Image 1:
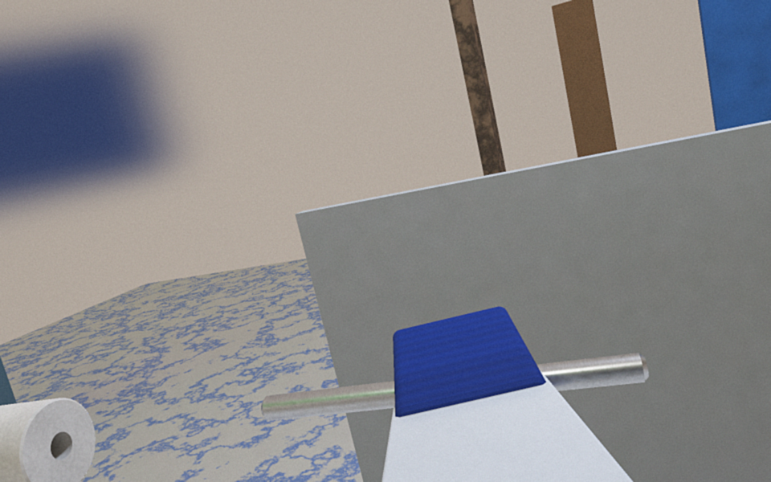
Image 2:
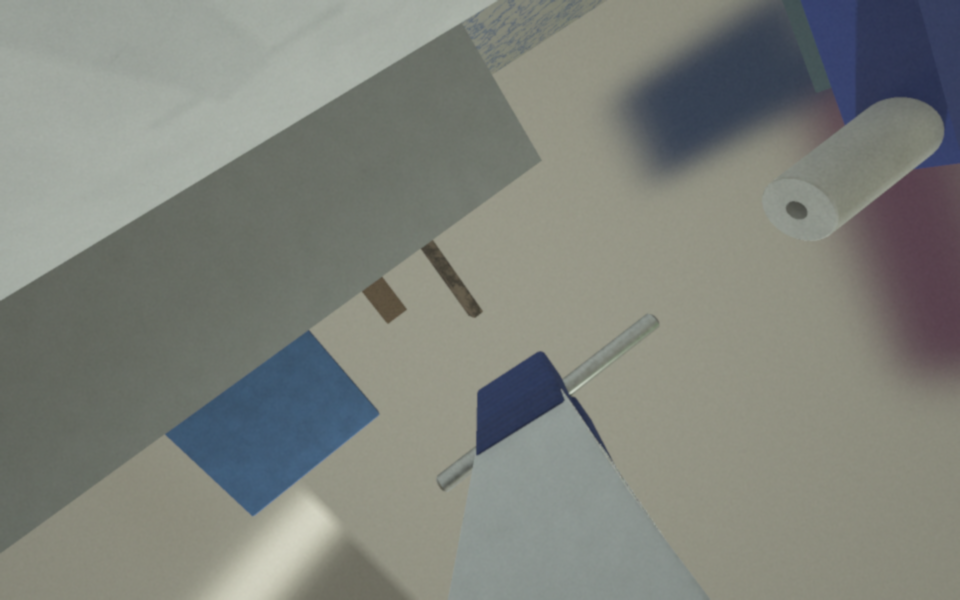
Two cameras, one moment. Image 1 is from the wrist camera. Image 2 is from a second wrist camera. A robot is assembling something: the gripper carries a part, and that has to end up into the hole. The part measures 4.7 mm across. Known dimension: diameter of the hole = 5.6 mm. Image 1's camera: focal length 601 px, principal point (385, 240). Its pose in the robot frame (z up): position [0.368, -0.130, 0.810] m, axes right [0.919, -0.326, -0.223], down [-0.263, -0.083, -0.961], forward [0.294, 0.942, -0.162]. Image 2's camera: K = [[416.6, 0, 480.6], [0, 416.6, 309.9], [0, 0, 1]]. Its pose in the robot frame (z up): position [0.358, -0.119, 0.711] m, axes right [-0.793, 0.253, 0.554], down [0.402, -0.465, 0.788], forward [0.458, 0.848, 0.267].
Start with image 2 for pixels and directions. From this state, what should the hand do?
Move the part 3.8 mm nearer to the camera. Then guide it straight in.
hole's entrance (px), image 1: (61, 445)
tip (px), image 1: (265, 408)
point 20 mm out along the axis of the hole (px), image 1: (142, 437)
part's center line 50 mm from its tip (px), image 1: (531, 379)
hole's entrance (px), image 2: (796, 210)
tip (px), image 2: (654, 319)
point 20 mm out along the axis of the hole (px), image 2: (738, 255)
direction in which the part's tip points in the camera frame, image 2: [0.80, -0.59, 0.09]
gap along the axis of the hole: 45.9 mm
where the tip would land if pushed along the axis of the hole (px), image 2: (786, 216)
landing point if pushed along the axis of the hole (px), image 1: (71, 429)
